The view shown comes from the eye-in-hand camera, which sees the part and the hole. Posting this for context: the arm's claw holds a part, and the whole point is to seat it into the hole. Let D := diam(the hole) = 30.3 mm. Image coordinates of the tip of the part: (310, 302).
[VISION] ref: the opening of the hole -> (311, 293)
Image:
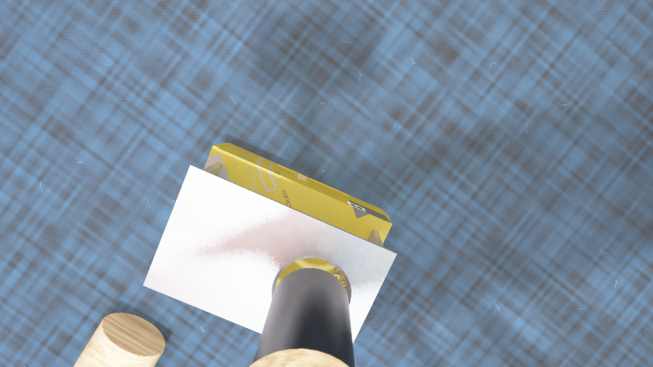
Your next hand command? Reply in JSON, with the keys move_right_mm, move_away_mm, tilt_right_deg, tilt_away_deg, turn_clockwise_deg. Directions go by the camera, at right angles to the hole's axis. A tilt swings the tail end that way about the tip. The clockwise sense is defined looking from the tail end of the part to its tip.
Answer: {"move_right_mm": 0.0, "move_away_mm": 0.1, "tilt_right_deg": 0, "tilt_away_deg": 0, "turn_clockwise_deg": 0}

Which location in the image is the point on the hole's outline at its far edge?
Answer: (308, 327)

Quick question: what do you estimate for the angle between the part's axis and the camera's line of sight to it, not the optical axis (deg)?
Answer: 25°

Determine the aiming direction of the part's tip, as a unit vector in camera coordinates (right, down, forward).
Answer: [0.01, -0.17, 0.99]

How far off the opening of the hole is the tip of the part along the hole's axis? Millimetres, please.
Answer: 8 mm

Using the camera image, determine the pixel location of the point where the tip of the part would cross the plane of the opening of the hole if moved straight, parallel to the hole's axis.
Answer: (311, 293)

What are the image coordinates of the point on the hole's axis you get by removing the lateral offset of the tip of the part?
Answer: (310, 302)
